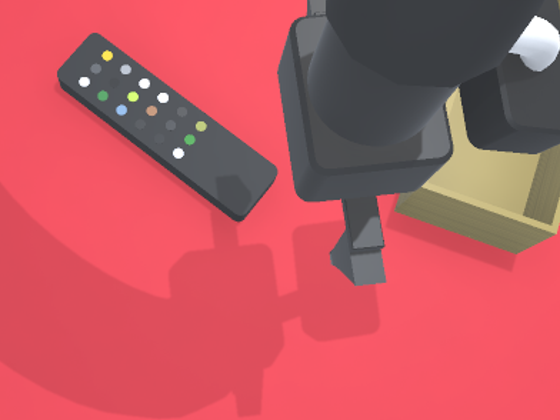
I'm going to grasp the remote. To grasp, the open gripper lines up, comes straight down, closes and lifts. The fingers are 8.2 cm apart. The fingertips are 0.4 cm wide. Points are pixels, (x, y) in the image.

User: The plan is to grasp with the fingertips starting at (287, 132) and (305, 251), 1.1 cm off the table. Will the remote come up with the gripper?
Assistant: No
